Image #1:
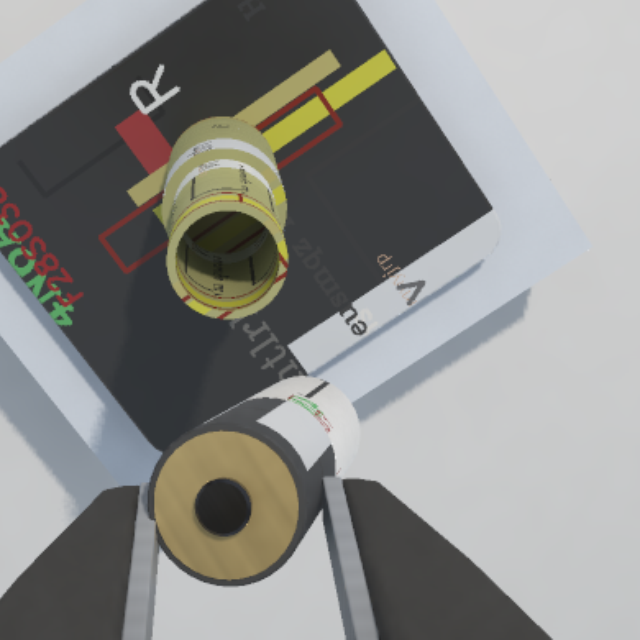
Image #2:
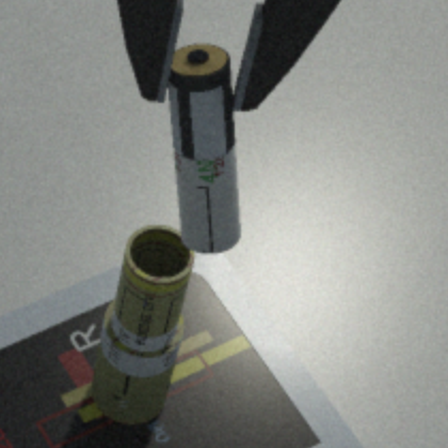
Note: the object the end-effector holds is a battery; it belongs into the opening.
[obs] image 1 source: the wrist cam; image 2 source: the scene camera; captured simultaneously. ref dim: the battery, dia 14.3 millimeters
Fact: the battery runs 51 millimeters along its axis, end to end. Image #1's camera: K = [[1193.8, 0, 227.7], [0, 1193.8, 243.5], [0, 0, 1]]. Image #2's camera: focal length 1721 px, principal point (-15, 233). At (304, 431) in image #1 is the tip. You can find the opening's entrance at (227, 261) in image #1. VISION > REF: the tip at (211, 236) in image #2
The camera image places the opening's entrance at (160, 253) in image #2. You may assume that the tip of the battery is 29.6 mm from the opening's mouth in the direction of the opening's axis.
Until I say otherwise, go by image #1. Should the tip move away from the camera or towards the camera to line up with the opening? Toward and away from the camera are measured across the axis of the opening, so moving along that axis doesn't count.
Towards
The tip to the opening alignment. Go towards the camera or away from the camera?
Towards
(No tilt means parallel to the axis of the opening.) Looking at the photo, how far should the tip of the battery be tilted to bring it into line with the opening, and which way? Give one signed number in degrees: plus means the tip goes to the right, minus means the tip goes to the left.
-10°
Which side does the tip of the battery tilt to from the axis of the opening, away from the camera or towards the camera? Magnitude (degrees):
18° away
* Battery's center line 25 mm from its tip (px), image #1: (272, 461)
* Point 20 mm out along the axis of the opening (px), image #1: (229, 301)
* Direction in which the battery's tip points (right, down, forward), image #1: [0.20, 0.03, 0.98]
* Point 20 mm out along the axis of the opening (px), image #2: (170, 207)
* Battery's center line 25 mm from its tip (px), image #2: (204, 151)
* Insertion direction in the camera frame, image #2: [-0.05, 0.58, 0.82]
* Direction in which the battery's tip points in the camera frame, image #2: [0.14, 0.79, 0.60]
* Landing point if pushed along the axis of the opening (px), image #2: (193, 304)
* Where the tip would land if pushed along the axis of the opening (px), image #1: (289, 352)
